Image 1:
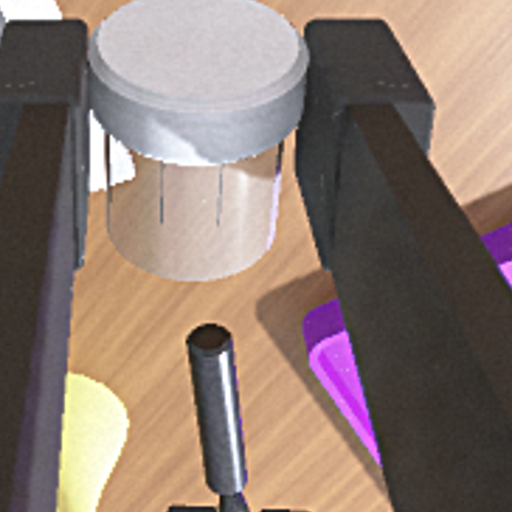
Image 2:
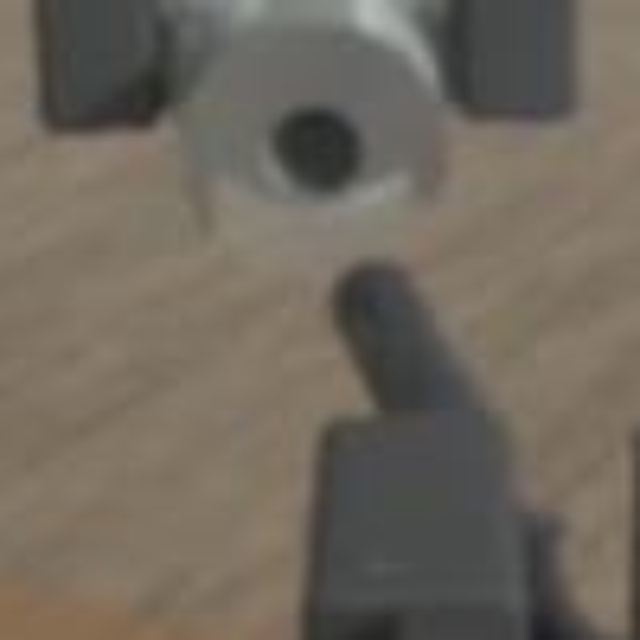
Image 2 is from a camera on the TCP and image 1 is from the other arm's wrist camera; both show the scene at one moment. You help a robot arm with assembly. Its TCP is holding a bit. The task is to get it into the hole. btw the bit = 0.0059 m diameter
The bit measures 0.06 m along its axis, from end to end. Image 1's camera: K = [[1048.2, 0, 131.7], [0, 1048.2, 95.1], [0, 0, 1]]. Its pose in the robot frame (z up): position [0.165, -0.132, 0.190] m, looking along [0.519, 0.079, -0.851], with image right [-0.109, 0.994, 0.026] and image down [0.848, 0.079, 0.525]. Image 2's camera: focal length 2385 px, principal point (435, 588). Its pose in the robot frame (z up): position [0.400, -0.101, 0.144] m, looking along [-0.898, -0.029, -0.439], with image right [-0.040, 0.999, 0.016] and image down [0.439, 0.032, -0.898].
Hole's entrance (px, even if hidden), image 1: (190, 220)
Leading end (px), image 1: (208, 336)
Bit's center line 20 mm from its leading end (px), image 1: (222, 445)
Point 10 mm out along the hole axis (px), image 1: (187, 283)
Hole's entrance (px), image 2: (314, 154)
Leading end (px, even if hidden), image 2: (373, 300)
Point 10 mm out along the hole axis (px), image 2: (317, 205)
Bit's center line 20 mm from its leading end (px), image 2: (436, 411)
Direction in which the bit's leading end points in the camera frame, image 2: [-0.20, -0.41, 0.89]
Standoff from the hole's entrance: 21.4 mm
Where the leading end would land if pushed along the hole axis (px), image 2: (359, 181)
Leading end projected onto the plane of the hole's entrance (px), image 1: (216, 208)
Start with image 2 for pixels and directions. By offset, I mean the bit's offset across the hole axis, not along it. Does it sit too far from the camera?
Yes.
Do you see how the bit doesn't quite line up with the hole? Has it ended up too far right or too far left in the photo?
It's ended up too far right.
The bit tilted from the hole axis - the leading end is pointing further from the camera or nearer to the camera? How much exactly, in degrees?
4° further
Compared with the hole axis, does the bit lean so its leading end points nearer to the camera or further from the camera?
Further
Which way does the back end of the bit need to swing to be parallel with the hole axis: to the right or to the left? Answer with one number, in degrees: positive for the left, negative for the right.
8
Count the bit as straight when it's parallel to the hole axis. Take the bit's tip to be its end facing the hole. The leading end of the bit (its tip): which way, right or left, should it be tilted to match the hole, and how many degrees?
Right, 8°
